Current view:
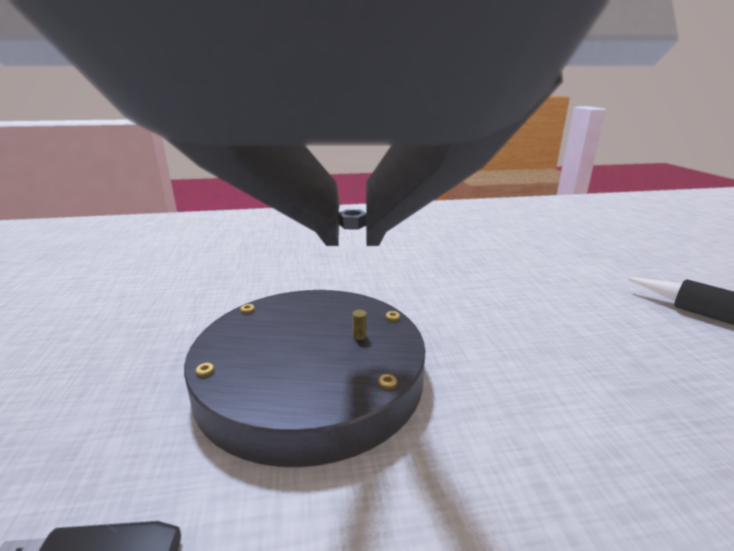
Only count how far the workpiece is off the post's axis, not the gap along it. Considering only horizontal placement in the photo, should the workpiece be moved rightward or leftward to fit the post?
It should be moved rightward.
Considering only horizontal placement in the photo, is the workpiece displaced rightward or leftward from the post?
It's displaced leftward.
